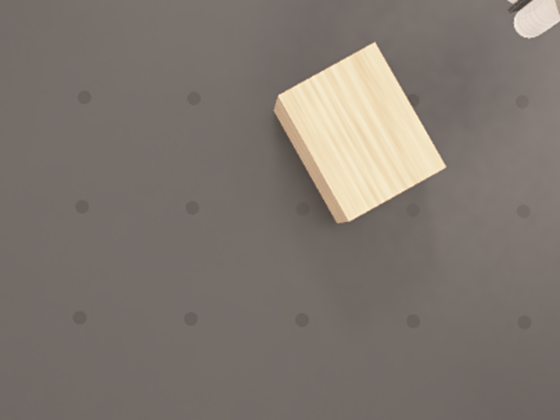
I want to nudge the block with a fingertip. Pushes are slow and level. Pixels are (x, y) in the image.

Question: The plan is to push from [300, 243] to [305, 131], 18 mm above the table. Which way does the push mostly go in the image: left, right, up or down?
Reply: up

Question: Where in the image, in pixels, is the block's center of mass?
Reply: [355, 137]

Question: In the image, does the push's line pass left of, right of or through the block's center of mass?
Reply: Left of it

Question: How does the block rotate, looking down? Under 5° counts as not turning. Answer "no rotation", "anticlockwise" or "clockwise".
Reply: clockwise
